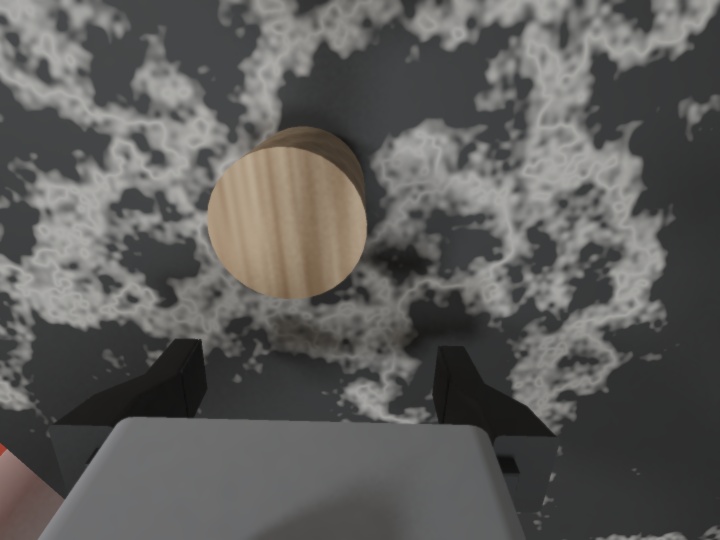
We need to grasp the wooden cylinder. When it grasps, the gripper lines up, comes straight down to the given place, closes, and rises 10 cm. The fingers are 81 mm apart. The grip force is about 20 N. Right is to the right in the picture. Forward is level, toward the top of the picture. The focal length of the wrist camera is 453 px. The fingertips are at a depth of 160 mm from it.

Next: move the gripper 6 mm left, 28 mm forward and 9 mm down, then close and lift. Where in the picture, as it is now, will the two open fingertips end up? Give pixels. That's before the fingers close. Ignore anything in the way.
(183, 282) and (418, 289)

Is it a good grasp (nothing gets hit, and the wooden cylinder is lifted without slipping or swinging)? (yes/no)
no
